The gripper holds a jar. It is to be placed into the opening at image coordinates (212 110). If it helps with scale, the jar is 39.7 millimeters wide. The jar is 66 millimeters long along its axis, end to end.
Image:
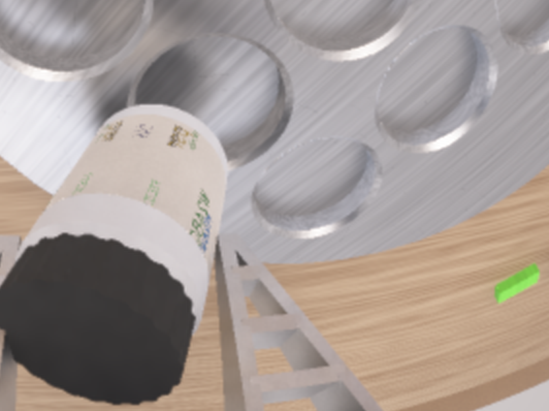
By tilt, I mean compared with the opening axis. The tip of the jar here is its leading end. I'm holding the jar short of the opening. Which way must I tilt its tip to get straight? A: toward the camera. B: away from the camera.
A
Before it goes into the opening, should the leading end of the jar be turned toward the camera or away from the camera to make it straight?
toward
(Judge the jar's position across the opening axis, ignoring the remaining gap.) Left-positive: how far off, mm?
17 mm
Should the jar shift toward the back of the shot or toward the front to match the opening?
Toward the front
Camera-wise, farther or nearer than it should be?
Farther
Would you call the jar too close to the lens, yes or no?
No
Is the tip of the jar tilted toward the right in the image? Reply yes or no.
yes
